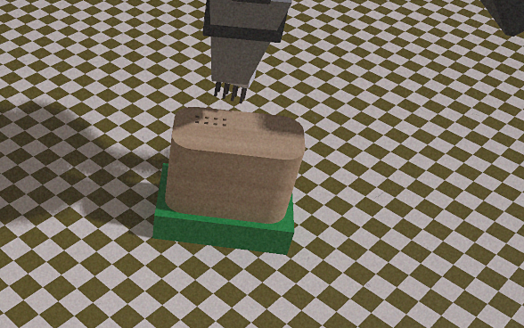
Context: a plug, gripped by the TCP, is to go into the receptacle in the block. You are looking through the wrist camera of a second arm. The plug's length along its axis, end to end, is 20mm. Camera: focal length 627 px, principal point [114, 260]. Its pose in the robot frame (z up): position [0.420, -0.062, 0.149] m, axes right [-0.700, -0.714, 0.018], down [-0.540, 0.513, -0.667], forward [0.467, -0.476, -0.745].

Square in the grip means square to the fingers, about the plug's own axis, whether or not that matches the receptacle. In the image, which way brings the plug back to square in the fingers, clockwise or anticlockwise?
anticlockwise

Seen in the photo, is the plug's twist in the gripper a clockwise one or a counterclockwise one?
It's a clockwise twist.

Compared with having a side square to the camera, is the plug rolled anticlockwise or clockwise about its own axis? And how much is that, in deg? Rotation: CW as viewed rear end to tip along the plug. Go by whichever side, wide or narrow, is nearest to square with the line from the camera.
clockwise, 13°

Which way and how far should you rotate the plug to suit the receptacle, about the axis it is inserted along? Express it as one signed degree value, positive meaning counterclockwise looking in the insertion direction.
+17°

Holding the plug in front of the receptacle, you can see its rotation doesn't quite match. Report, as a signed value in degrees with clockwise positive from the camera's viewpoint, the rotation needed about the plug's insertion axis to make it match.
-17 degrees

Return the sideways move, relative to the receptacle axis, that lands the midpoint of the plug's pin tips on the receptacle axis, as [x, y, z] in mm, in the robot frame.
[-1.5, 12.5, 0.0]

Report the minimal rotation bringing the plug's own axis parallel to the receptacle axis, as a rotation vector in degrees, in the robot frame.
[0, 0, 0]

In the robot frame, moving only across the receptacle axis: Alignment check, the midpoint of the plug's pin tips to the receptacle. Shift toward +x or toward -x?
-x

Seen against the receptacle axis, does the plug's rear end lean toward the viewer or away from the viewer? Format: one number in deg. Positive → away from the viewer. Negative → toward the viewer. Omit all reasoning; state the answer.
0

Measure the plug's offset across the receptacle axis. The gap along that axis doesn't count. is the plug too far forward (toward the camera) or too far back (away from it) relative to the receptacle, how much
too far back, 11.3 mm

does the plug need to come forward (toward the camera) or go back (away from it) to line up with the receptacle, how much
forward, 11.3 mm

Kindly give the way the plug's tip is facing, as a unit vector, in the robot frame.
[0.00, 0.00, -1.00]
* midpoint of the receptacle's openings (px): [210, 120]
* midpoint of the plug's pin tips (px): [229, 97]
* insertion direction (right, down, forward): [-0.02, 0.67, 0.75]
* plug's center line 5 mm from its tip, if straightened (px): [231, 86]
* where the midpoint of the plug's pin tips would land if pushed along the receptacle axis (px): [227, 106]
